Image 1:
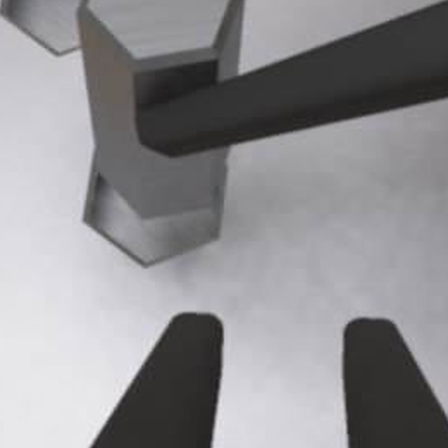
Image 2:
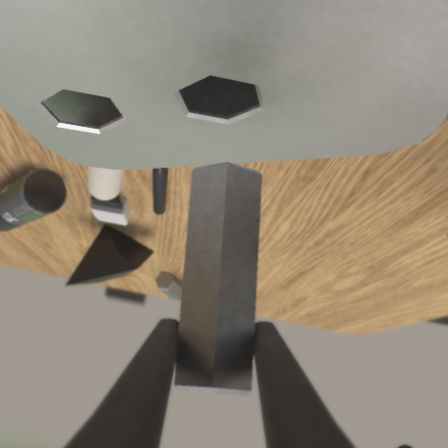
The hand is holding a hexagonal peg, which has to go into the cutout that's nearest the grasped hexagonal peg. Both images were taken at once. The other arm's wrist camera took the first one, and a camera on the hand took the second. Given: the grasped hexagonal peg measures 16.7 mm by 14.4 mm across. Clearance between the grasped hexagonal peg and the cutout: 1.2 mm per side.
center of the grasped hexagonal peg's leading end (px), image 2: [227, 175]

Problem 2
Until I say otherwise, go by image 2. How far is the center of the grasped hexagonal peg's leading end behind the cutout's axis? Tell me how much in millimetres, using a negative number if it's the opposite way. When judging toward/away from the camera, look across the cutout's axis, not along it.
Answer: -0.5

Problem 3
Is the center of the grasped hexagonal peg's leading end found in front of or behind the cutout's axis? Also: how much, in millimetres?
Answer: in front, 0.5 mm

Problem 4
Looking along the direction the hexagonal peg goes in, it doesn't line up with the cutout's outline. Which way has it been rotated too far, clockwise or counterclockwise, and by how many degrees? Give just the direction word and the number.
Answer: clockwise 11.5
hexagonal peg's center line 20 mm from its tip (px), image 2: [220, 266]
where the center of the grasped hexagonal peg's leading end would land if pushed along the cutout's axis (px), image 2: [228, 100]
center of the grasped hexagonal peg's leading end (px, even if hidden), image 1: [165, 162]
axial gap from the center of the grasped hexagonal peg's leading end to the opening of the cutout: 17.9 mm
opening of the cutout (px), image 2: [220, 101]
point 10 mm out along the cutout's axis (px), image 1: [157, 169]
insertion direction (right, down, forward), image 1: [-0.08, 0.36, 0.93]

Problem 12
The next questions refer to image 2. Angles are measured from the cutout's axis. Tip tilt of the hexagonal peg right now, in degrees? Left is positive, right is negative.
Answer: -2.3°

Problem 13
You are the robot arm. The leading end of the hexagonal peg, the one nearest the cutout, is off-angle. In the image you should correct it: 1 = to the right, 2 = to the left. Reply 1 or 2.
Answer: 2
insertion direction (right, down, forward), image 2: [0.03, -0.96, 0.29]
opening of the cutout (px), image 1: [156, 192]
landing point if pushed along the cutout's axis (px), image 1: [162, 205]

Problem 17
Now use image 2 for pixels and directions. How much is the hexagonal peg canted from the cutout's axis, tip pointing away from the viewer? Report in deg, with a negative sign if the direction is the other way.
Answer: -1.0

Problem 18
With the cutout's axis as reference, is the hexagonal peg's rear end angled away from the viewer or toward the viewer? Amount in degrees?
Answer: away, 1.0°
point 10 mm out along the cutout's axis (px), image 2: [219, 142]

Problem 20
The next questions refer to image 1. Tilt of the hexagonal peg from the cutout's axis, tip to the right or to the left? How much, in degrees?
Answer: right, 1.5°

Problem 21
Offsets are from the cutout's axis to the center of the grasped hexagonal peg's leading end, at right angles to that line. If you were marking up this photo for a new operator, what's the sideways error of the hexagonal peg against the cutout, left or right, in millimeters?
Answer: Right, 1.0 mm

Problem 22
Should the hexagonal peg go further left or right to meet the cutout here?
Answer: left
